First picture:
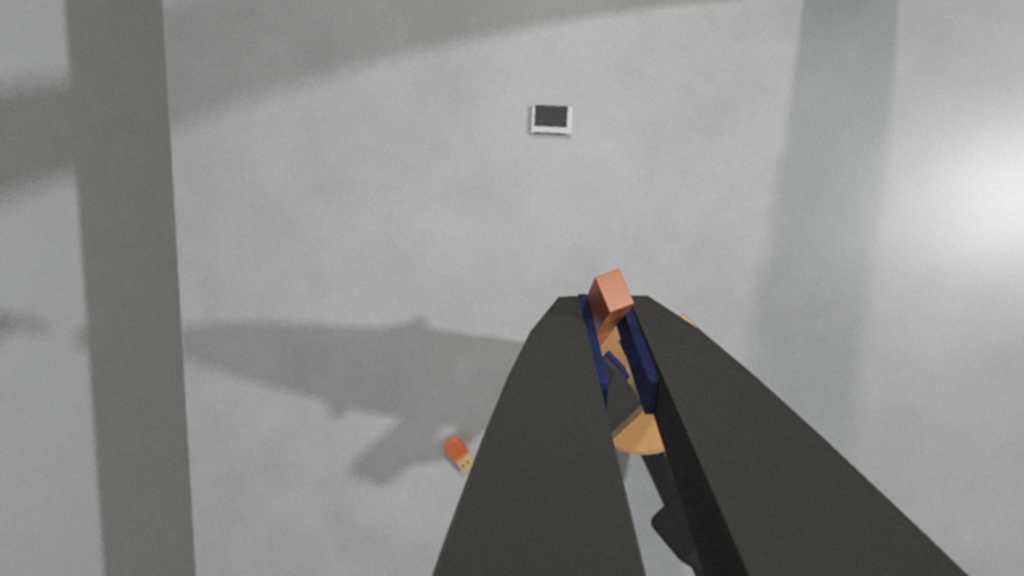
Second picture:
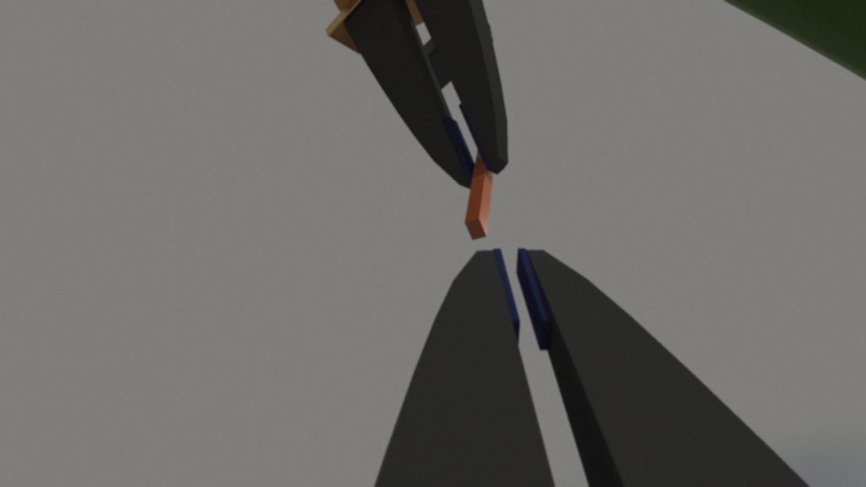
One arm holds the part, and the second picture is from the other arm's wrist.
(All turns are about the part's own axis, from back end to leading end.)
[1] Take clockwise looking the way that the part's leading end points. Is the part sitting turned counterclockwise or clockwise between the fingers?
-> Counterclockwise
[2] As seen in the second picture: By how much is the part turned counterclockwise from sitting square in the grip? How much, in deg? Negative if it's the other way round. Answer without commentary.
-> -19.8
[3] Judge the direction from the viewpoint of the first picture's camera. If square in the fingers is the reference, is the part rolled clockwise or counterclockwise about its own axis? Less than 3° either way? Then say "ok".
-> Counterclockwise
